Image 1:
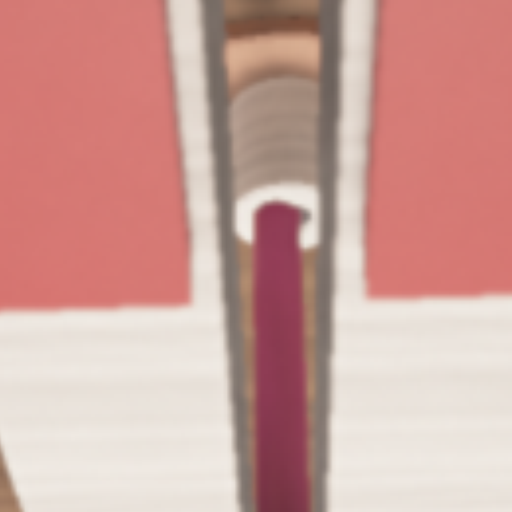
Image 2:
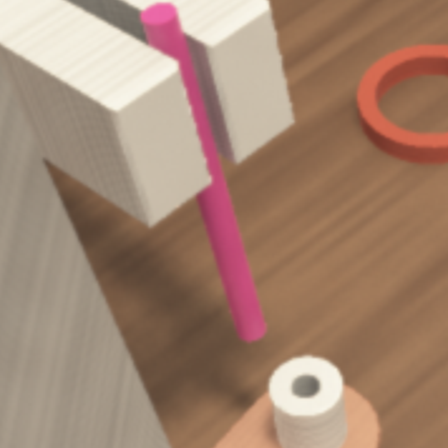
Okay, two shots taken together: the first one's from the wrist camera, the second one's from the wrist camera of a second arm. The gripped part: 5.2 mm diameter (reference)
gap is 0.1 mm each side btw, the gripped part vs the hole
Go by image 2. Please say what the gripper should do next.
Tilt the gripped part's rear end 4° right and 6° closer to the camera, pivoting on its tip. Shift the gripped part 7.8 mm right and 8.5 mm closer to the camera. Then guide it straight in.
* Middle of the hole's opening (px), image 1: [287, 220]
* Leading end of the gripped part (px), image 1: [276, 216]
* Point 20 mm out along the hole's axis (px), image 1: [291, 376]
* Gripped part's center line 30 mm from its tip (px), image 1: [282, 462]
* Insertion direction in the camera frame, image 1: [0.02, -0.92, 0.40]
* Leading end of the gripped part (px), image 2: [251, 330]
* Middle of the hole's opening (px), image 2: [305, 384]
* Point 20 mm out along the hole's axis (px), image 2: [295, 313]
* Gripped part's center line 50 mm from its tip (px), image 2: [183, 96]
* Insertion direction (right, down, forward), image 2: [0.02, 0.52, 0.85]
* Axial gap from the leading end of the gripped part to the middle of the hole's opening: 7.1 mm
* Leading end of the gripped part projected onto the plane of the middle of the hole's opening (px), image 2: [256, 354]
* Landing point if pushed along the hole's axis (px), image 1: [275, 160]
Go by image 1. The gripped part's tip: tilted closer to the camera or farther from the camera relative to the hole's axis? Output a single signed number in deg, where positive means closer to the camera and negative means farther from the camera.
-7
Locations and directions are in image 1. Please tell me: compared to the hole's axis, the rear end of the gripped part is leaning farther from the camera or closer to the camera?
Closer
